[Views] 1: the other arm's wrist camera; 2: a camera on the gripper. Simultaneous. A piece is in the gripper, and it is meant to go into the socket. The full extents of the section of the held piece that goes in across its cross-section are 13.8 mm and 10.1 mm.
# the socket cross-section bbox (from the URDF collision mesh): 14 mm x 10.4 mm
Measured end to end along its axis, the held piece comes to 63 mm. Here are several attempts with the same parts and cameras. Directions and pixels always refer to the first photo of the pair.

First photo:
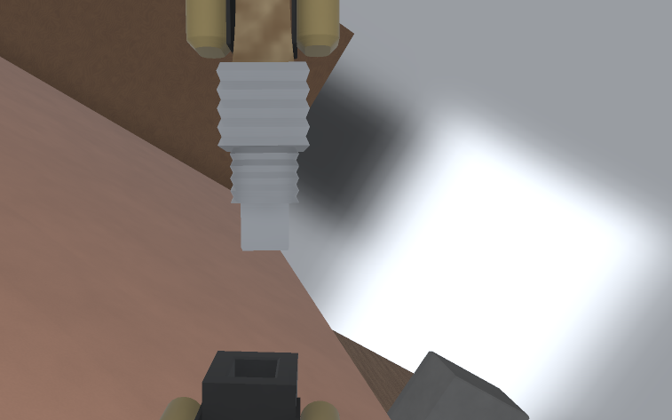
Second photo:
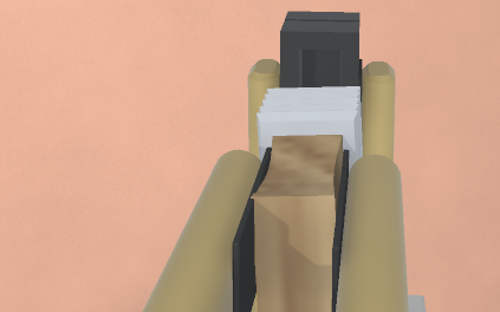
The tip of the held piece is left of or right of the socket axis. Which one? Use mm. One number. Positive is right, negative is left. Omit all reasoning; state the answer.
+2
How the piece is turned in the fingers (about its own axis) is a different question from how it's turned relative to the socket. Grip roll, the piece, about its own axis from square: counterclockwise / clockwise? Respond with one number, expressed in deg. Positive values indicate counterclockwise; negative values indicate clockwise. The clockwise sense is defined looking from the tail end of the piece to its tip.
+3
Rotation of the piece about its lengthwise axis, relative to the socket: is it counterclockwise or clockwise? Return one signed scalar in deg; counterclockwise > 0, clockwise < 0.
+3
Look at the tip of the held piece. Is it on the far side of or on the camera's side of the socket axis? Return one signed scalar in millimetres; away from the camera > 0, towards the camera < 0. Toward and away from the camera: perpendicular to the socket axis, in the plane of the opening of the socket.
0
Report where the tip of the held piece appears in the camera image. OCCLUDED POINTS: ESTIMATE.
(265, 247)
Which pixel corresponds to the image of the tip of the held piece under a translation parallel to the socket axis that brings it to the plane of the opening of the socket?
(264, 367)
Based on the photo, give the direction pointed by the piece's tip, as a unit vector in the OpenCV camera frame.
[0.01, 0.99, 0.13]

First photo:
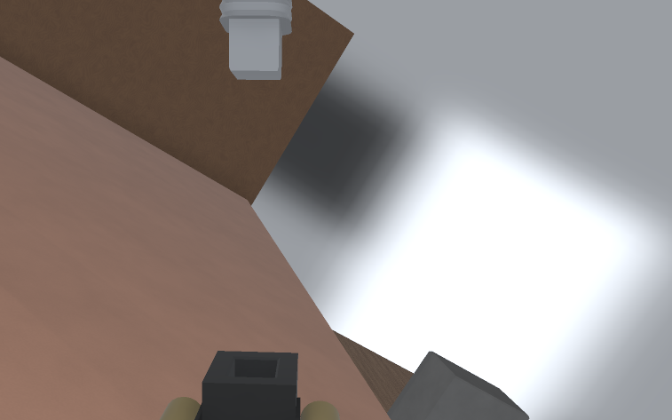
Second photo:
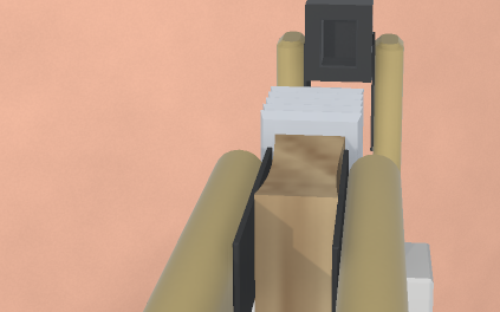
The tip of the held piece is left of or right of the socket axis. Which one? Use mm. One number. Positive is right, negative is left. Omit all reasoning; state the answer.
0
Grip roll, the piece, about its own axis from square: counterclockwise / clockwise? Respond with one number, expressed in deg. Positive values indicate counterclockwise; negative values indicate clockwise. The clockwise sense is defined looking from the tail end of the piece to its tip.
0
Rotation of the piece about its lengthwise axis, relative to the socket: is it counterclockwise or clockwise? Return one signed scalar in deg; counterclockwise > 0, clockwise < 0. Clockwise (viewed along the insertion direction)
0
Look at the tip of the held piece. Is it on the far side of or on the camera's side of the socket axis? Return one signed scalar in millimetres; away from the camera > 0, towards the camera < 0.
0
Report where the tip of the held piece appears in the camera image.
(256, 75)
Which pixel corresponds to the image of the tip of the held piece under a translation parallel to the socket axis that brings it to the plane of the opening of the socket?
(253, 366)
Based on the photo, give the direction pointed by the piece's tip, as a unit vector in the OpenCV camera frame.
[-0.02, 0.99, 0.15]

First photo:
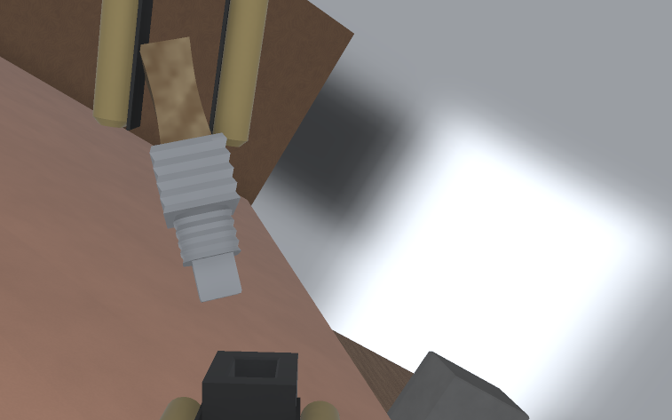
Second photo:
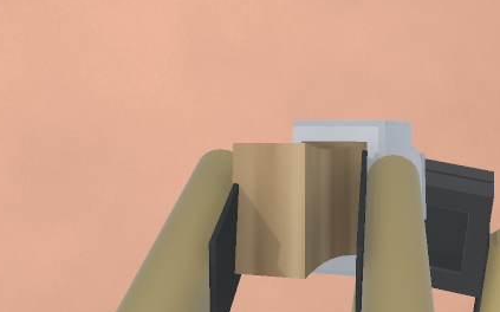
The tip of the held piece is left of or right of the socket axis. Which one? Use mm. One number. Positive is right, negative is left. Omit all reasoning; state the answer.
-8
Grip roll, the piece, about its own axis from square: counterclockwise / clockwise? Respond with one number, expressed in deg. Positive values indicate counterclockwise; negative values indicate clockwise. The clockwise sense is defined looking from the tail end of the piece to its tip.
+2
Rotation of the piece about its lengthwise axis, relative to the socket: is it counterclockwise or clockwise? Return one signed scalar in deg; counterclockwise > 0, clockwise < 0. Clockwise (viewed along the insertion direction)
+12
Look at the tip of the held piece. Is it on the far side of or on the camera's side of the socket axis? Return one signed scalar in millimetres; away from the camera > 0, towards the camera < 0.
+16
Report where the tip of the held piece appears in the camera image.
(220, 297)
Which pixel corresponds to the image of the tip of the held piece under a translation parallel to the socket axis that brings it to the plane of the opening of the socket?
(220, 347)
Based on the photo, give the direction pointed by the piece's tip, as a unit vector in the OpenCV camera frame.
[0.23, 0.97, -0.04]
